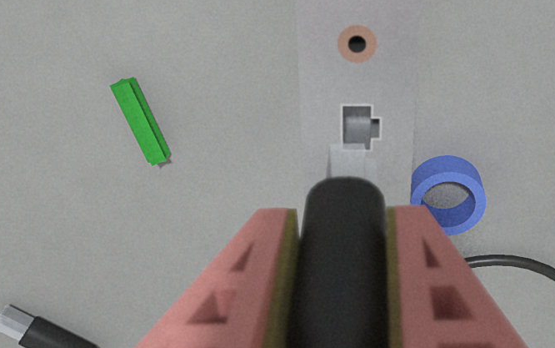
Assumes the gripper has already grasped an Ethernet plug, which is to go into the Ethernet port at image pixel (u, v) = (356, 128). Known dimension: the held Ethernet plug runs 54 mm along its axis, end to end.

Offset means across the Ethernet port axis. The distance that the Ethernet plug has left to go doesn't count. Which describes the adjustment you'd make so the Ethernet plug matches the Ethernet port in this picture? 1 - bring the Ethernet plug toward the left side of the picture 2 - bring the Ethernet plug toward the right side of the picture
2

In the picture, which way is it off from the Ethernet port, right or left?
left

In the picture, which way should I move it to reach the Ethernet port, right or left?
right

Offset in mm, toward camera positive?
8.3 mm

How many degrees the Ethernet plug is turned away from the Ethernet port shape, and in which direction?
2° counterclockwise
